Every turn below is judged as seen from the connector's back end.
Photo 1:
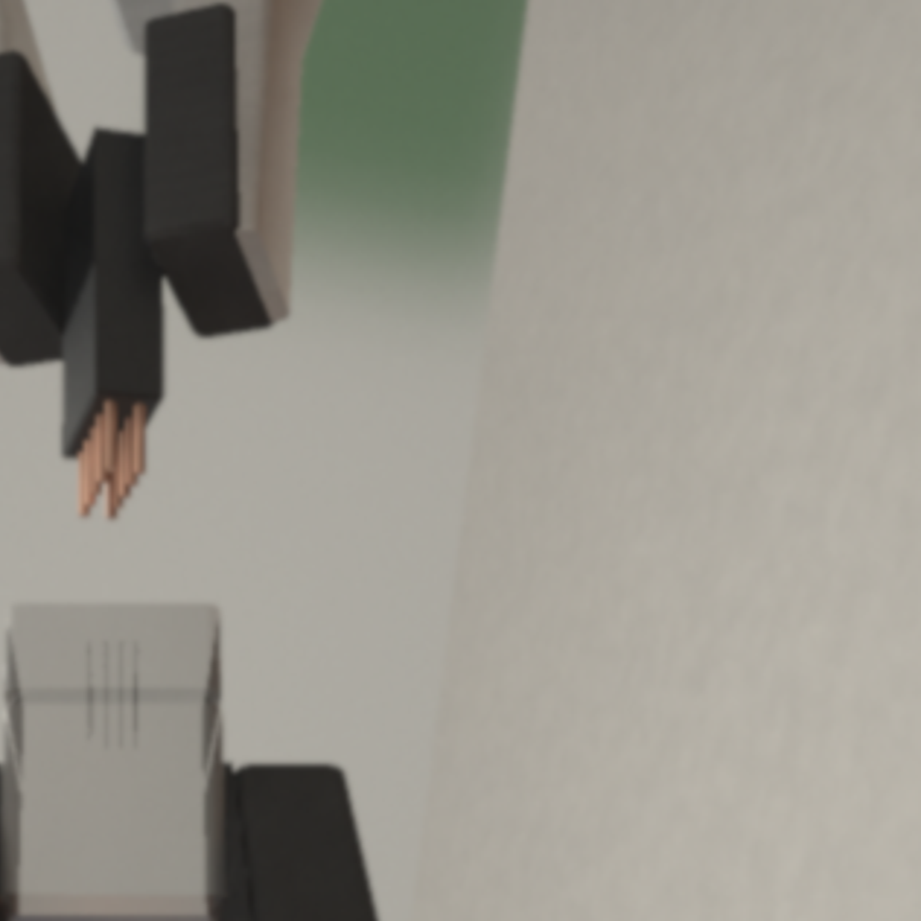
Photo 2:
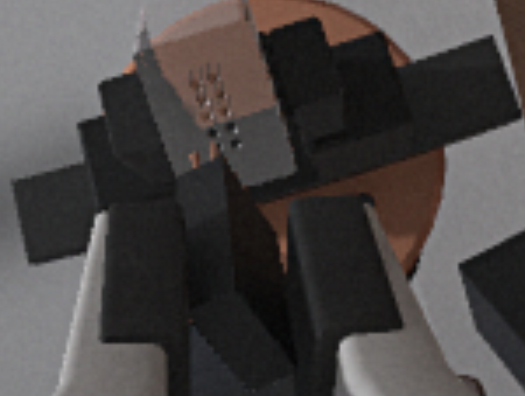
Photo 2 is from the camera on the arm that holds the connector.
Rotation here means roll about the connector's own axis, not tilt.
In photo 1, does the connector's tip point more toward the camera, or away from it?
Toward
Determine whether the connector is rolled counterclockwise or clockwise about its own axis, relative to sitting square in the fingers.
Counterclockwise
